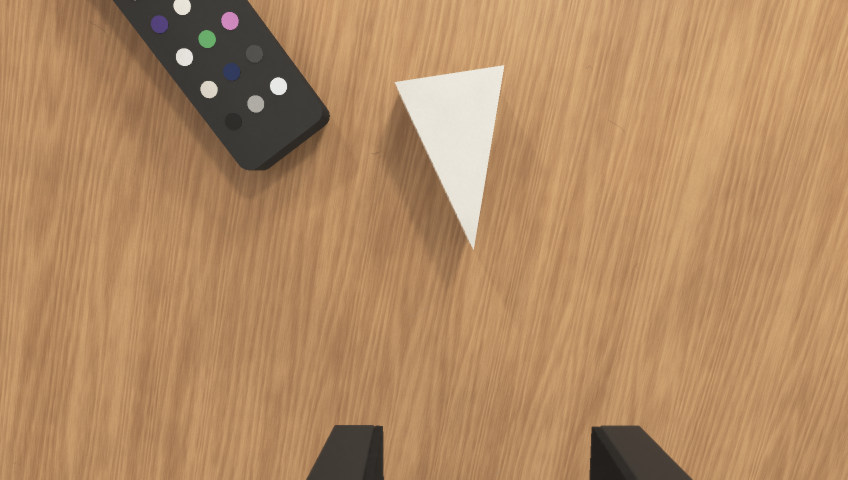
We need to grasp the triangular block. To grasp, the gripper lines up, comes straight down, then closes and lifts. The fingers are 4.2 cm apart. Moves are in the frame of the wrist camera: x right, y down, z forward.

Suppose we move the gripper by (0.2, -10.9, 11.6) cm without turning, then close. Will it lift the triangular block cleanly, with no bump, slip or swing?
No

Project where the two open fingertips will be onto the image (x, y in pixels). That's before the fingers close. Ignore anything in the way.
(409, 93) and (509, 93)

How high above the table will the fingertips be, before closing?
1.1 cm
